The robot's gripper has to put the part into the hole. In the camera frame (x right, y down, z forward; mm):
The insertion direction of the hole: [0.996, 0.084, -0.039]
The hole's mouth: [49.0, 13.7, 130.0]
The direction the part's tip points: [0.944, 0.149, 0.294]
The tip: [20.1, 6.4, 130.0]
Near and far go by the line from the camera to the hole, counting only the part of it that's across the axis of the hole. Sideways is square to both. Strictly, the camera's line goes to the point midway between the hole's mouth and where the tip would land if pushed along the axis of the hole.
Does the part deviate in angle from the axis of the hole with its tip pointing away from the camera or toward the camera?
away
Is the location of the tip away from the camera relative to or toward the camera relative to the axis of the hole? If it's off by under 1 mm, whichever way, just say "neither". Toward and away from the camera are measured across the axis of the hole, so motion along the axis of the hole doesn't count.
toward
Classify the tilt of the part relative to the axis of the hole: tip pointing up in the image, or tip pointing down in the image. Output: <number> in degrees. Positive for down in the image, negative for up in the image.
3
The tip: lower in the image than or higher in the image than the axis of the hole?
higher
